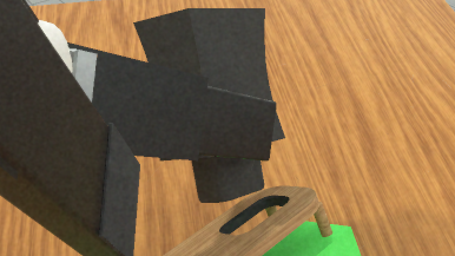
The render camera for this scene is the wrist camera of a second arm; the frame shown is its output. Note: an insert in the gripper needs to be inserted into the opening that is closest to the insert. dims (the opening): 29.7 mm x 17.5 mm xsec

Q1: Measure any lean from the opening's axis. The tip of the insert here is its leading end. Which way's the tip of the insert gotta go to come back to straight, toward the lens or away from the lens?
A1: Away
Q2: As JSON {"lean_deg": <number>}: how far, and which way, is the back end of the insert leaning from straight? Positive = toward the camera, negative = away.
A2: {"lean_deg": -11}
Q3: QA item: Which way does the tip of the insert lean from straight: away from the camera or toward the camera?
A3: The tip leans 11° toward the camera.
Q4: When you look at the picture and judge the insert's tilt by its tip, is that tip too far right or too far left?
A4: The tip is too far left.
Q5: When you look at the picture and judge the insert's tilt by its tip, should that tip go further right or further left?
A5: The tip should go further right.
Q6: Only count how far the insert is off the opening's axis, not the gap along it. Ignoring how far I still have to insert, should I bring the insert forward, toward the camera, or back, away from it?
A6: I should bring it forward.
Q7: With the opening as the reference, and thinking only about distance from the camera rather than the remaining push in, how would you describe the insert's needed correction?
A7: Closer to the camera
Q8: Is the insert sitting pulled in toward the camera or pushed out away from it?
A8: Pushed out away from the camera, 3.6 mm.
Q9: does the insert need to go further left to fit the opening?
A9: no
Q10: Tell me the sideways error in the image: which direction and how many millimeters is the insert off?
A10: Left, 5.3 mm
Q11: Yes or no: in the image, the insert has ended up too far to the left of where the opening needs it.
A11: Yes
